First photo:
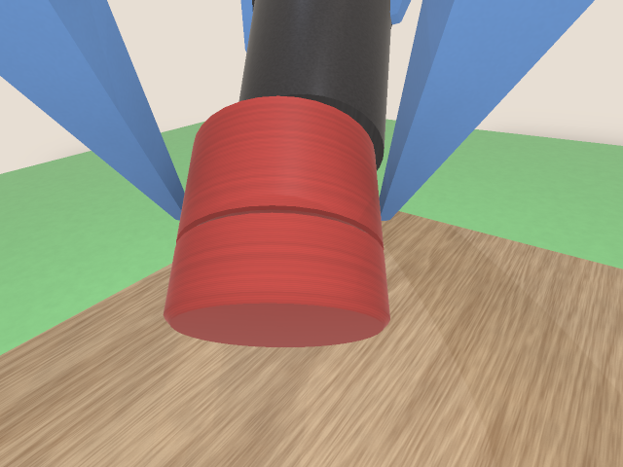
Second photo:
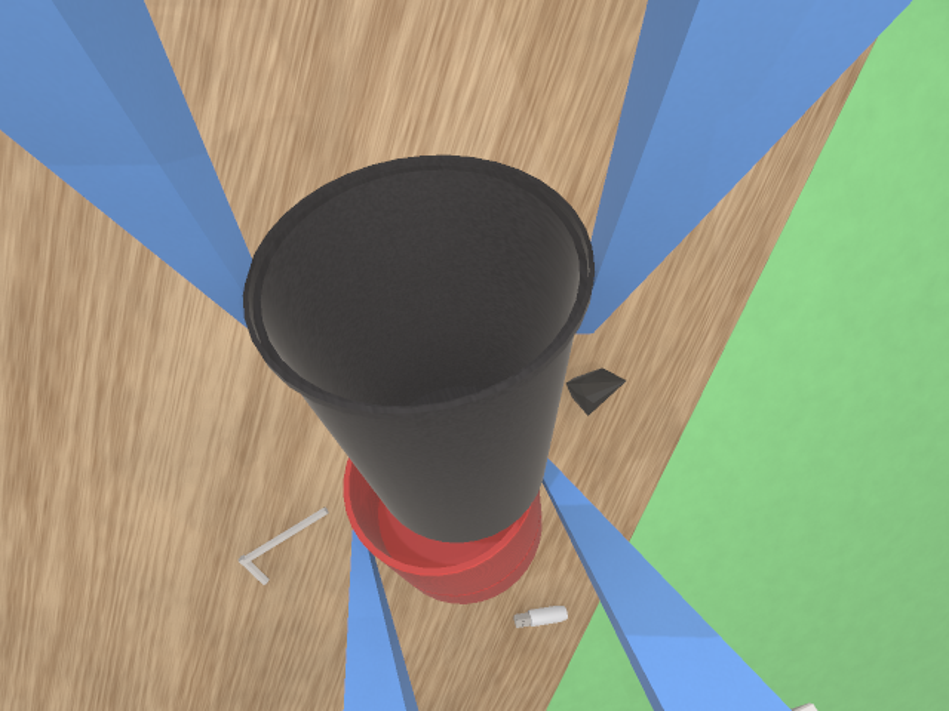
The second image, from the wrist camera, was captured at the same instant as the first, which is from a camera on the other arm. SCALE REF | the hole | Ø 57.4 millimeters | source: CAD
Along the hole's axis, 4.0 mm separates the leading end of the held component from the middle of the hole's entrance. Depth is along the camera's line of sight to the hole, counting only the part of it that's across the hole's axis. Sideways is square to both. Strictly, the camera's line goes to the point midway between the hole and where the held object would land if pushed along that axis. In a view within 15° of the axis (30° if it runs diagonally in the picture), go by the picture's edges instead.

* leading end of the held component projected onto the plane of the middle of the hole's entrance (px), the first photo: [308, 163]
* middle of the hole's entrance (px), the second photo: [438, 471]
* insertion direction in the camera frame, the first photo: [0.00, 0.90, -0.44]
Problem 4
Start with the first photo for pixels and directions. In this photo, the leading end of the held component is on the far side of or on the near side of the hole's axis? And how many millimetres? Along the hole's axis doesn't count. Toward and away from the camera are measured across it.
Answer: 0.4 mm to the near side
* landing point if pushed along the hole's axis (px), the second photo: [461, 461]
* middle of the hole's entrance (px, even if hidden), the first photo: [285, 163]
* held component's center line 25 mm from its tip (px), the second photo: [451, 417]
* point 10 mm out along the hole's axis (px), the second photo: [432, 460]
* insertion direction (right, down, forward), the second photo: [0.13, 0.52, 0.84]
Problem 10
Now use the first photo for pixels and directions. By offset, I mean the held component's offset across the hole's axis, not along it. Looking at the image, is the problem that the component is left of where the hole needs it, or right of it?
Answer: It's right of it.
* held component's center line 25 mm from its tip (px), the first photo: [313, 103]
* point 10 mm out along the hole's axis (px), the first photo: [286, 140]
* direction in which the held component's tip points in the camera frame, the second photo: [0.07, 0.58, 0.81]
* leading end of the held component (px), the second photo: [459, 457]
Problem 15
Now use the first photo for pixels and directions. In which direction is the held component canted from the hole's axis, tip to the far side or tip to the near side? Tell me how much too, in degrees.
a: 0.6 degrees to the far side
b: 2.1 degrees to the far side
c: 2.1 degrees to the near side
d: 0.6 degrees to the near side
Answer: c
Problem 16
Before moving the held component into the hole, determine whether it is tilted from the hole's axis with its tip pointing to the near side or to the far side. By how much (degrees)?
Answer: 2.1 degrees to the near side
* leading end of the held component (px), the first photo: [308, 154]
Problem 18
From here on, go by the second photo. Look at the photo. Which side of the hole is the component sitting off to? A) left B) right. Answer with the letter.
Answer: B
